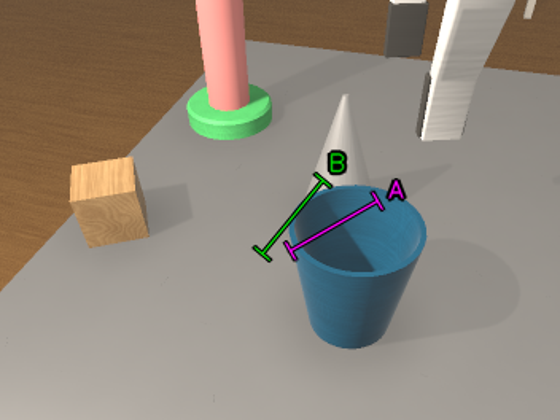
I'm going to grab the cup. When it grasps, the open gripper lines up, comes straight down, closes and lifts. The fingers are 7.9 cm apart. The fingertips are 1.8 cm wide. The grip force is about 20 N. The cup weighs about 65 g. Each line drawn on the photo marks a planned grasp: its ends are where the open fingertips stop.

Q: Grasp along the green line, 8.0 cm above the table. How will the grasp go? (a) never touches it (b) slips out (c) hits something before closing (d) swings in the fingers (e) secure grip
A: b
